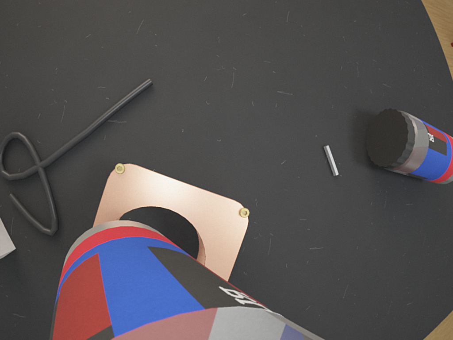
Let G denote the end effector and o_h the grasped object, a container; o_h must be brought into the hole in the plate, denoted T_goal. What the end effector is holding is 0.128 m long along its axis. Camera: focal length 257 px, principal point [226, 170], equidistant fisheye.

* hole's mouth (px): [153, 258]
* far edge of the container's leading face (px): [113, 326]
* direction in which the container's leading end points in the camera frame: [-0.50, 0.02, 0.87]
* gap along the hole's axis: 27.2 mm
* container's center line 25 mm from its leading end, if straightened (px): [115, 300]
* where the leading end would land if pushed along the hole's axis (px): [130, 263]
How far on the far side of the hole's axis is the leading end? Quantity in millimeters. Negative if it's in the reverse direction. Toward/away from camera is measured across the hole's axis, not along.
7.8
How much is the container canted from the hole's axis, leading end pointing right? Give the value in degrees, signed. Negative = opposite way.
-16
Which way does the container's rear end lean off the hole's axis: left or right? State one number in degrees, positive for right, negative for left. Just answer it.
16
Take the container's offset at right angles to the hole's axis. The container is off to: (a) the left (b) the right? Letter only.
a
